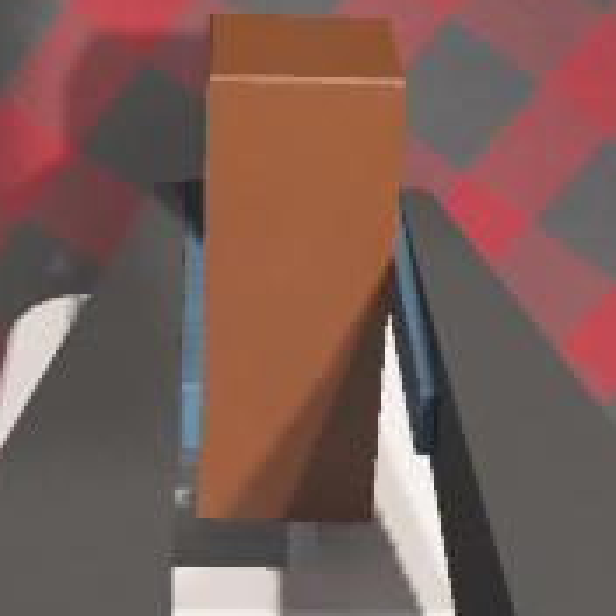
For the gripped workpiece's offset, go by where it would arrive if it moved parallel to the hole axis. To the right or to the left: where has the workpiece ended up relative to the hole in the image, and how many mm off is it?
To the right, 7 mm

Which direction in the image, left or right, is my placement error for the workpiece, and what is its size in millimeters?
Right, 7 mm

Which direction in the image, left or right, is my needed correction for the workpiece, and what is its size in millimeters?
Left, 7 mm
